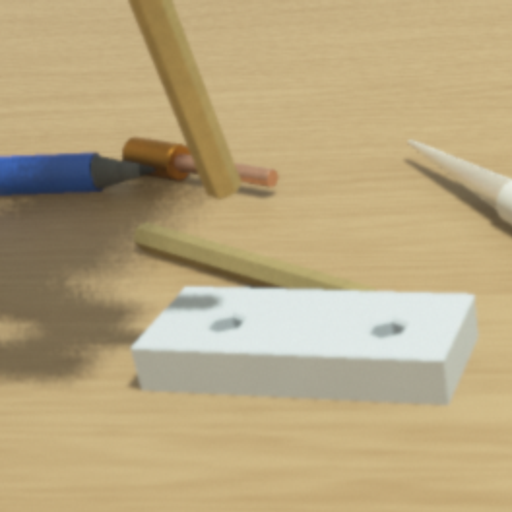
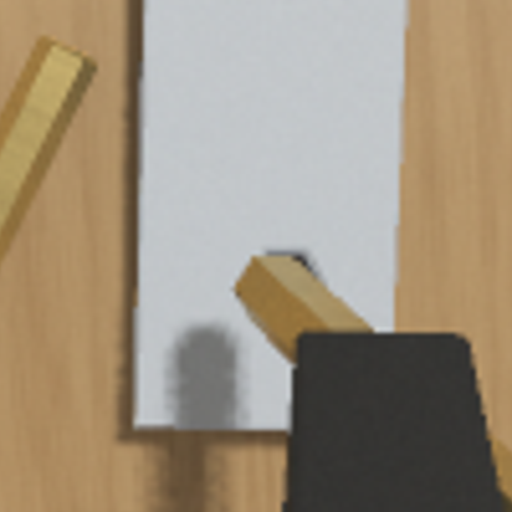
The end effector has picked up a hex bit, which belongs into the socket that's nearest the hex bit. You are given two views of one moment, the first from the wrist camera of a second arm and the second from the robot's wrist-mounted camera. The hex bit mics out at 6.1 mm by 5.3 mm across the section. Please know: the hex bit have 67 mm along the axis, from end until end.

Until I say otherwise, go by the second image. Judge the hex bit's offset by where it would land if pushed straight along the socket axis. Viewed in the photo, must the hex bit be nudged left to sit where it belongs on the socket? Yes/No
No

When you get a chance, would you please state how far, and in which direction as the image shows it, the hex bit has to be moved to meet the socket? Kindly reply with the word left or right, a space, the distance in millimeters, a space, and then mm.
right 2.9 mm

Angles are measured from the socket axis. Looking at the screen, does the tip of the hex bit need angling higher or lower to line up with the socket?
Lower

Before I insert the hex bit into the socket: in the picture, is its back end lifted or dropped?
Dropped

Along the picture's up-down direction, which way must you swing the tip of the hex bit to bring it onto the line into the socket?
Downward

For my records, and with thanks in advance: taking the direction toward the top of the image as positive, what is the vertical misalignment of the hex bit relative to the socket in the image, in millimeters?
+3.6 mm

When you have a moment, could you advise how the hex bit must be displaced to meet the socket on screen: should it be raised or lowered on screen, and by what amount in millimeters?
Lowered, 3.6 mm

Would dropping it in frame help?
Yes

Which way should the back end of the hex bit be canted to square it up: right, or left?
It should be canted left.

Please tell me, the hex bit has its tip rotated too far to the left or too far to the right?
Too far to the left.

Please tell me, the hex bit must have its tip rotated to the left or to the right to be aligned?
To the right.
